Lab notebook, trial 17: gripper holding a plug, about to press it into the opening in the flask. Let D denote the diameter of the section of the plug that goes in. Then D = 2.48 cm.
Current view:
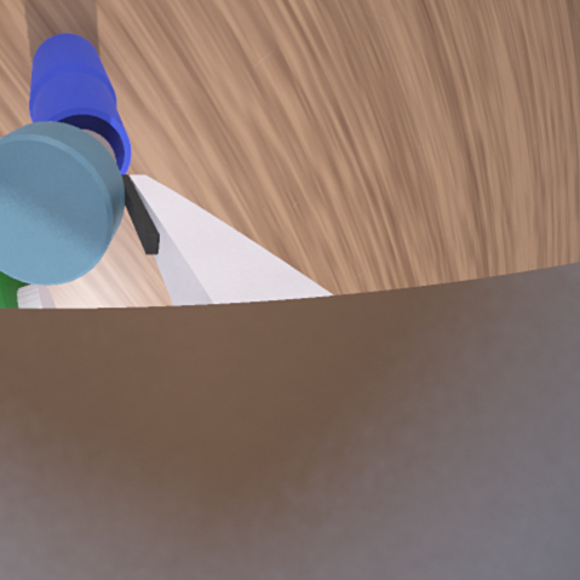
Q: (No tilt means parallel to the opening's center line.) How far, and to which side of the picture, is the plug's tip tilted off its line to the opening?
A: 18° to the right

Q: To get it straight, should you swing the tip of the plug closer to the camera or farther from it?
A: closer
